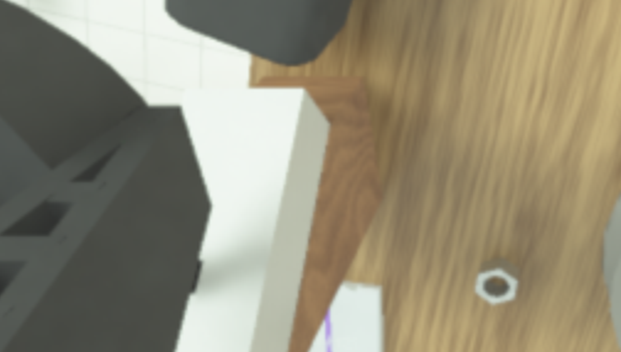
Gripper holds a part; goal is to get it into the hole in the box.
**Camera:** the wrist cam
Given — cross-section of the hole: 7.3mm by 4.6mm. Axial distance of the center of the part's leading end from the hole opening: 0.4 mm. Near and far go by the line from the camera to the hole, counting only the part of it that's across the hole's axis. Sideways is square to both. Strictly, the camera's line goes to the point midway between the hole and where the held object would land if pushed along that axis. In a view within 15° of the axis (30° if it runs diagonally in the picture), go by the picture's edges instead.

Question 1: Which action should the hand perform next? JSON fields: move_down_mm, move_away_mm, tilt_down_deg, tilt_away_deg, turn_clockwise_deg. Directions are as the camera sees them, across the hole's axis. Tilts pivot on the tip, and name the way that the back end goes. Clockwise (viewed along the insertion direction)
{"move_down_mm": -1.0, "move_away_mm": 1.3, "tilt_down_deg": 6, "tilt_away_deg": 3, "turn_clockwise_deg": 0}
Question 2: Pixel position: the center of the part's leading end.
(186, 285)
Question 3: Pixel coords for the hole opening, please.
(185, 276)
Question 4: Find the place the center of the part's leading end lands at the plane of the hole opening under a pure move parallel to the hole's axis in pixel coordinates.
(187, 285)
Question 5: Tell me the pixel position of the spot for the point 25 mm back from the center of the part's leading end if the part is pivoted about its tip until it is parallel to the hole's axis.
(99, 233)
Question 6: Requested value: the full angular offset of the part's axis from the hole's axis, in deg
7
